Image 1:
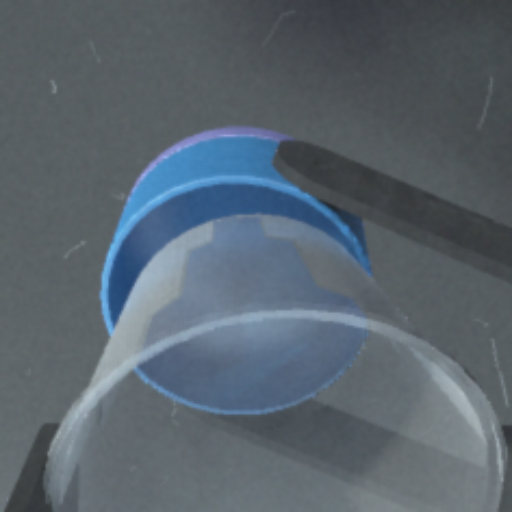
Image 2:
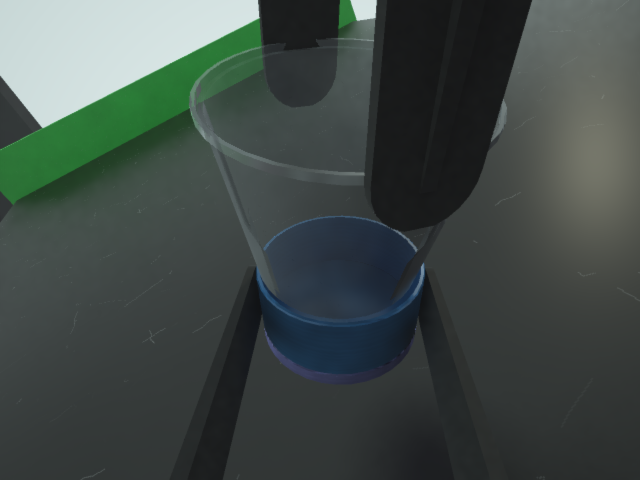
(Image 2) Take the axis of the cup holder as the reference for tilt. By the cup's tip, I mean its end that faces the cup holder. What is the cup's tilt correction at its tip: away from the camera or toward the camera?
The tip needs 6° toward the camera.
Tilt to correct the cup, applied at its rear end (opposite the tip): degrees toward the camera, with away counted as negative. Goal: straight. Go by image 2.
-6°
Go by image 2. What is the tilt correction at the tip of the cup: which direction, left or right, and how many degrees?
Right, 3°
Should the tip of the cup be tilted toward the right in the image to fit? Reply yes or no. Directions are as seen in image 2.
yes
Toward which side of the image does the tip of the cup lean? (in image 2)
Left
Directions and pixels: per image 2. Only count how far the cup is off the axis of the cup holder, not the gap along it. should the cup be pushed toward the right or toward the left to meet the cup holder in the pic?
toward the right
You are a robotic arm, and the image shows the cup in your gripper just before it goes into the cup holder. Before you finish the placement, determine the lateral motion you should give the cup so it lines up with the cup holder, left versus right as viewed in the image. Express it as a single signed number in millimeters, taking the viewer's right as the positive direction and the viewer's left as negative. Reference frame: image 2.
+0.9 mm
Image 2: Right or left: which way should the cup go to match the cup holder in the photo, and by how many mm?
Right, 0.9 mm
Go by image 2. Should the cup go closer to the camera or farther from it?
Farther
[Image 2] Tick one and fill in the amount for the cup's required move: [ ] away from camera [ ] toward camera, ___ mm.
Away from camera, 3.6 mm
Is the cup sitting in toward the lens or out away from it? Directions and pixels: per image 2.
in
